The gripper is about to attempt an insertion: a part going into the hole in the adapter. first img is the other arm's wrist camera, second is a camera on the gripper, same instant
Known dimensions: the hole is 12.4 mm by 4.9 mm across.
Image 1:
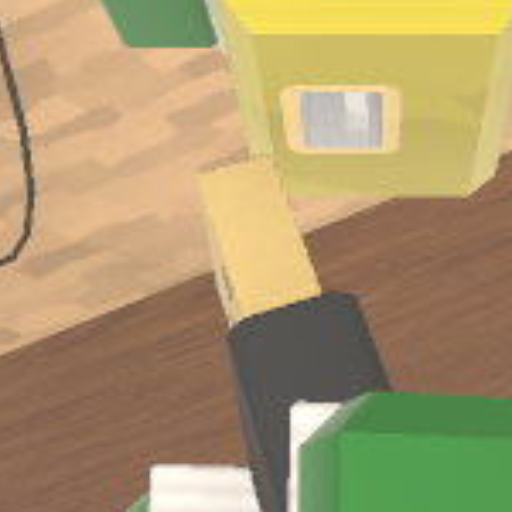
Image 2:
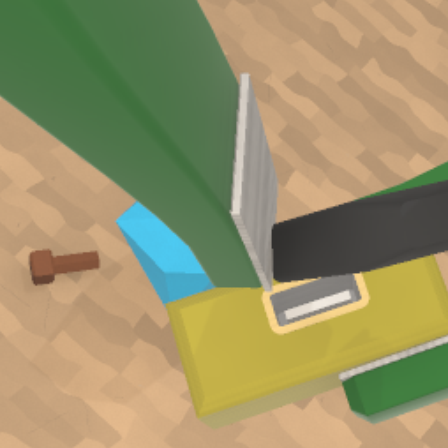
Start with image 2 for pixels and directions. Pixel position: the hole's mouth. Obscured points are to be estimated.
(315, 297)
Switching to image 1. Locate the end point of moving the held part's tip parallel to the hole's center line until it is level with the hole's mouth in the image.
(245, 121)
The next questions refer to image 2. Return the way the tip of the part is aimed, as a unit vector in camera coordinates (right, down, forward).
[-0.44, 0.09, 0.90]
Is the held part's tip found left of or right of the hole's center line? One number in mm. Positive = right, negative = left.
-0.5
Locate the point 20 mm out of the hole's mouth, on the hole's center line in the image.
(306, 258)
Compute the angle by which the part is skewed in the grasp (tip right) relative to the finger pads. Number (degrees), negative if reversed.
-26
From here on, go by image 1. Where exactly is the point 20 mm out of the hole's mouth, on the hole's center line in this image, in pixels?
(339, 458)
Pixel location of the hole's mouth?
(342, 121)
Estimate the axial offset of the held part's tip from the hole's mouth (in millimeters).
6.1 mm
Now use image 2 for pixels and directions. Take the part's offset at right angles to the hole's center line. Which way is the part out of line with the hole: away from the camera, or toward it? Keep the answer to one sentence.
It is out of line away from the camera.
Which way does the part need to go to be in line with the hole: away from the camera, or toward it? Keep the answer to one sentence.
It needs to go toward the camera.
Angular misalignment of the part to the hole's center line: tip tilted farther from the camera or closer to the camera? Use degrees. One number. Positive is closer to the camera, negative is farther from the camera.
-18
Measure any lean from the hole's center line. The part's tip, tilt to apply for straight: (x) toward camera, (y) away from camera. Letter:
x
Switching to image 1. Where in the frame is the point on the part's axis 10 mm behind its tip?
(289, 359)
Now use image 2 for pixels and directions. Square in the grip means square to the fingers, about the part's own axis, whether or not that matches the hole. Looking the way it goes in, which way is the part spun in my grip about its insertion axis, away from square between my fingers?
Counterclockwise
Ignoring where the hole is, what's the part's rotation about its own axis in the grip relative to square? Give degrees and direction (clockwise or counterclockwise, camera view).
16° counterclockwise
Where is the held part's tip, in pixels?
(299, 247)
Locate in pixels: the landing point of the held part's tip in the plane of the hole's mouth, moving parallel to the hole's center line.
(302, 259)
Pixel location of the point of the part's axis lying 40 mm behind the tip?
(444, 216)
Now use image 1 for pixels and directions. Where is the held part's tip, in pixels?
(242, 220)
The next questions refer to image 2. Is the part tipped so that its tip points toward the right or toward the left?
Its tip points toward the left.
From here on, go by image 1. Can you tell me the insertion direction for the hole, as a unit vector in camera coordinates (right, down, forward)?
[0.00, -0.93, 0.38]
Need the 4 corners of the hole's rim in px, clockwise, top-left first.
(298, 91), (382, 91), (381, 148), (305, 148)
